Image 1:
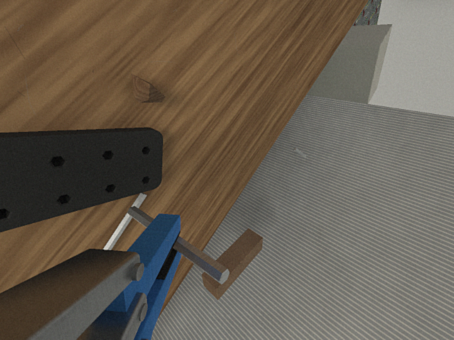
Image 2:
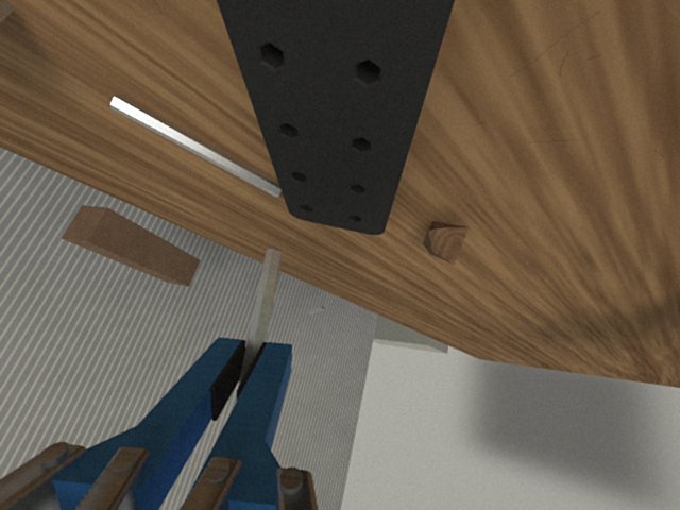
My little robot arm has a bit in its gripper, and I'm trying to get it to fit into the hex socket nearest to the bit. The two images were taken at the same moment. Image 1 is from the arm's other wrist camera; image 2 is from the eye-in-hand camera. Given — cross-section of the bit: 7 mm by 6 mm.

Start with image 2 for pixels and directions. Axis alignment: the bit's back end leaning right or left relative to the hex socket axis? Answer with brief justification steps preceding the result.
Tip at (275, 250)
30 mm back along its center line: (260, 324)
If it were straight, that would be at (250, 322)
The difference has a component of 10.1 px right
At about 2.71 px/mm, that's 10.1 / 2.71 = 3.7 mm
Its back end leans asin(3.7 / 30) = 7° that way, so its tip points left
Final answer: right
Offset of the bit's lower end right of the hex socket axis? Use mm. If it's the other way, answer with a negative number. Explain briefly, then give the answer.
Tip at (275, 250), hex socket at (299, 177)
Gap along the axis ≈ 36.6 mm
Pushed straight in, it lands at (300, 177)
Its miss has a component of 1.0 px right
Scale that way ≈ 2.25 px/mm
Offset = 1.0 / 2.25 = 0.4 mm
Final answer: 0.4
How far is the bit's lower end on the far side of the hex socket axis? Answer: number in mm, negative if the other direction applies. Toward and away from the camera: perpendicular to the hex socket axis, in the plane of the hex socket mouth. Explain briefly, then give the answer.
Image 2: tip at (275, 250), hex socket at (299, 177)
Image 1: tip at (132, 210), hex socket at (111, 188)
Let g be the gap along the axis, d the offset away from image 2's camera, and s the offset to the right in image 2
s ≈ 0.4 mm
In image 2 it looks 30.8 mm out along the axis: 0.85 g + 0.52 d = 30.8
In image 1 it looks -0.2 mm across the axis (right is positive): 0.66 d + 0.75 s = -0.2
Solving: g = 36.7 mm, d = -0.8 mm
Final answer: -0.8
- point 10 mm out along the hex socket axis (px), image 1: (116, 194)
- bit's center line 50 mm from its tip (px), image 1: (179, 244)
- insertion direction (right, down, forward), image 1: [-0.74, -0.35, 0.57]
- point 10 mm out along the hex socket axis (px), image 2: (292, 196)
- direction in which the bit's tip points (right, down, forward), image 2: [0.11, -0.94, 0.33]
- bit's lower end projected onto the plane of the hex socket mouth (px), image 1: (110, 188)
